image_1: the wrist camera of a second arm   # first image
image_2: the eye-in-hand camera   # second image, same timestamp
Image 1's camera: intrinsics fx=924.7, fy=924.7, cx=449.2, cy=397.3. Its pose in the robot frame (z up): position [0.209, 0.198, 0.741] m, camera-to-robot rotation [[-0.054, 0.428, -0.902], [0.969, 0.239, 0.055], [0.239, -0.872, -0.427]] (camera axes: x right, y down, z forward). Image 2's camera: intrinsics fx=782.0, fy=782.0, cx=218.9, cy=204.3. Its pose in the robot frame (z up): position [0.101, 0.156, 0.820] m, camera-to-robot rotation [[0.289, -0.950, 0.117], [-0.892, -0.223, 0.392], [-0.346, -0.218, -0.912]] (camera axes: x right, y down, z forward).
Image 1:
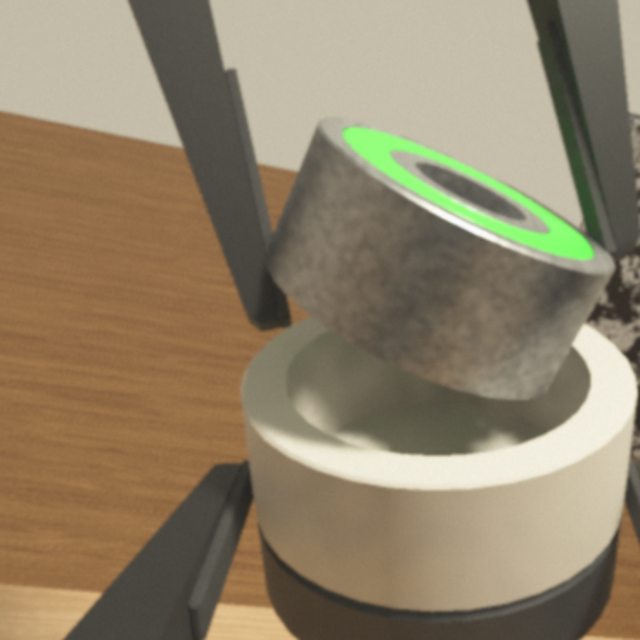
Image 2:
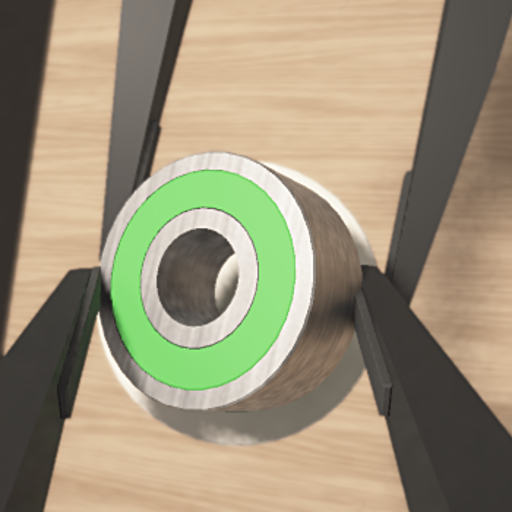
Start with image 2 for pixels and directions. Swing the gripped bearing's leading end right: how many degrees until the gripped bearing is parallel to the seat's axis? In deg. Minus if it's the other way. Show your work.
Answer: Leading end at [252, 290]
10 mm back along its center line: [219, 282]
If it were straight, that would be at [248, 280]
The difference has a component of 29.6 px left
At about 6.71 px/mm, that's 29.6 / 6.71 = 4.4 mm
Its tail end leans asin(4.4 / 10) = 26° that way, so its leading end points right
Final answer: -26
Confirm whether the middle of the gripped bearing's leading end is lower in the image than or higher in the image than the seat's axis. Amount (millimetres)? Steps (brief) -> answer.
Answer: Leading end at [252, 290], seat at [236, 296]
Gap along the axis ≈ 8.3 mm
Pushed straight in, it lands at [255, 297]
Its miss has a component of 1.1 px down in the image
Scale that way ≈ 5.86 px/mm
Offset = 1.1 / 5.86 = 0.2 mm
Final answer: Lower, 0.2 mm
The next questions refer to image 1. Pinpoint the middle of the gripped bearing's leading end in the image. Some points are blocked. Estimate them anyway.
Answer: [412, 313]
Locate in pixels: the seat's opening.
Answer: [438, 371]
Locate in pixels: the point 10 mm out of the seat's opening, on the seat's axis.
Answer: [438, 298]
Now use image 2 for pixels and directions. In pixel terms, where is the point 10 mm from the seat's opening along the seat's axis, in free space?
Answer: [231, 287]
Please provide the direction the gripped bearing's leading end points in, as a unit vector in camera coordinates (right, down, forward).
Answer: [0.53, 0.21, 0.82]
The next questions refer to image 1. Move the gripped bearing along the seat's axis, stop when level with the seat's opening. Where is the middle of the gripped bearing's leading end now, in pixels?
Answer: [413, 373]
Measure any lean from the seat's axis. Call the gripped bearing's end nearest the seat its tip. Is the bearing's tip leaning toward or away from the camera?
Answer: It's leaning toward the camera.
